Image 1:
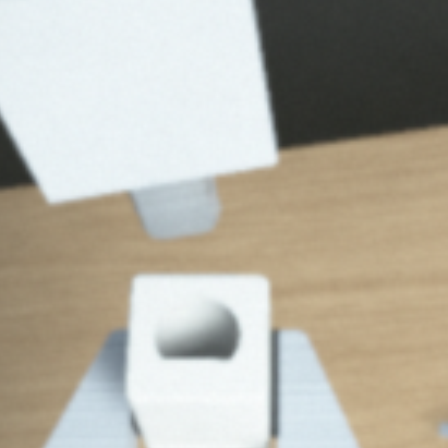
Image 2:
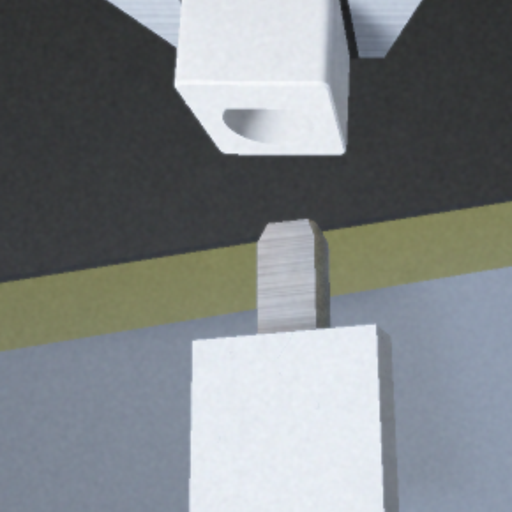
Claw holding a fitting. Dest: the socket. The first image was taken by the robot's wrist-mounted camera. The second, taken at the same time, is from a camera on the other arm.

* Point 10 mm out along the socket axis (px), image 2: (265, 184)
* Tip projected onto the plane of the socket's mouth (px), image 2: (296, 161)
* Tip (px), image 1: (183, 221)
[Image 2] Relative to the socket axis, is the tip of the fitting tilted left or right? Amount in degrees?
Left, 3°
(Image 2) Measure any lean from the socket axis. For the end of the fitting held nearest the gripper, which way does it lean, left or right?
right
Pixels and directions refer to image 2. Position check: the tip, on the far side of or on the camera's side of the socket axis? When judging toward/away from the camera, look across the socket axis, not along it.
Far side
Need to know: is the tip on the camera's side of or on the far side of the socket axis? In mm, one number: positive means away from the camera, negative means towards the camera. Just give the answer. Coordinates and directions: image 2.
12.6
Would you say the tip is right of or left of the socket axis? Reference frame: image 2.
Right
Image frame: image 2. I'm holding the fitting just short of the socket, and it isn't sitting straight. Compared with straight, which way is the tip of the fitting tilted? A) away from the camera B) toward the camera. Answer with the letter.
A
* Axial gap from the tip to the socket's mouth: 12.1 mm
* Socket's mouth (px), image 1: (197, 335)
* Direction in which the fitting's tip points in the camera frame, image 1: [0.04, 0.31, 0.95]
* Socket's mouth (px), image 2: (268, 123)
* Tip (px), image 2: (293, 226)
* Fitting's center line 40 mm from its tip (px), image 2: (296, 459)
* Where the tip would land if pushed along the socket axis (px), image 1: (190, 260)
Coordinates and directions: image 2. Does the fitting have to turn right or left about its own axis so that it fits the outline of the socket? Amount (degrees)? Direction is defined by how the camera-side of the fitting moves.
Right, 10°
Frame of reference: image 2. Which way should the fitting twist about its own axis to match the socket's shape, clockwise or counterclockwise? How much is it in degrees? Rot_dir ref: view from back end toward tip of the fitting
Clockwise, 10°
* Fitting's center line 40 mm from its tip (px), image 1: (126, 52)
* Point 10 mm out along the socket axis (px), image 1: (191, 306)
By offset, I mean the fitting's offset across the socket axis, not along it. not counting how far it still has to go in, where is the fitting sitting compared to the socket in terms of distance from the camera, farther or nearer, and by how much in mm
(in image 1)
farther, 13.4 mm
